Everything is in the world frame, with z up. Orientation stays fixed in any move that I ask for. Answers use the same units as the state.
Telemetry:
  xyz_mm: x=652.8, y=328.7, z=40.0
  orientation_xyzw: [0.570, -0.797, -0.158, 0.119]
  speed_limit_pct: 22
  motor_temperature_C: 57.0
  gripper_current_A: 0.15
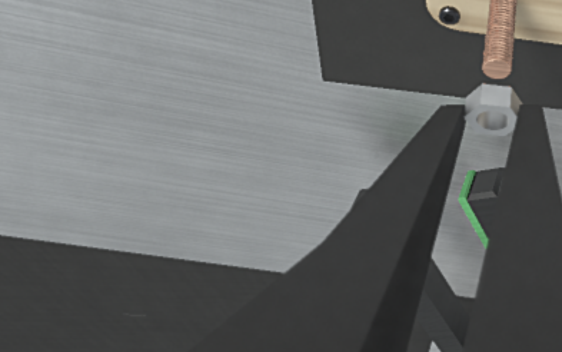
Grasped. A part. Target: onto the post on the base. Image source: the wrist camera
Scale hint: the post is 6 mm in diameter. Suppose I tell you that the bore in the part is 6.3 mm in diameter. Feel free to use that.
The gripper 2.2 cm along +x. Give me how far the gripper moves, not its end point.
x=22.0, y=0.0, z=0.0
